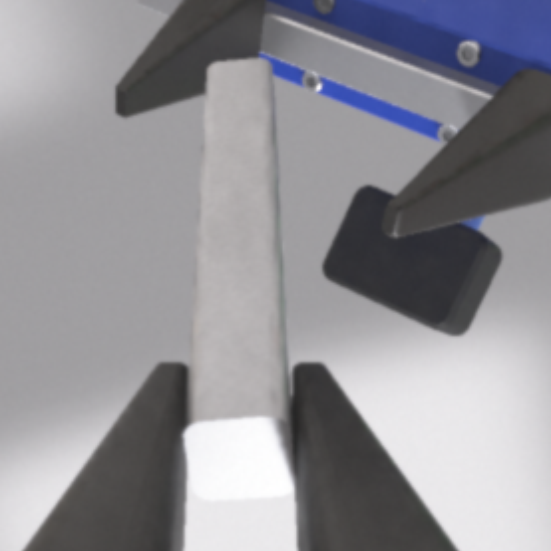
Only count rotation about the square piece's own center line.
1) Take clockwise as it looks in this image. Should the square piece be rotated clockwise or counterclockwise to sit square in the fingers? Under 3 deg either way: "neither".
clockwise
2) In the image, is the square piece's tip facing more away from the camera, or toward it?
away
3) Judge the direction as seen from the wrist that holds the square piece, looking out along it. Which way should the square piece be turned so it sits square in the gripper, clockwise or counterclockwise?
clockwise
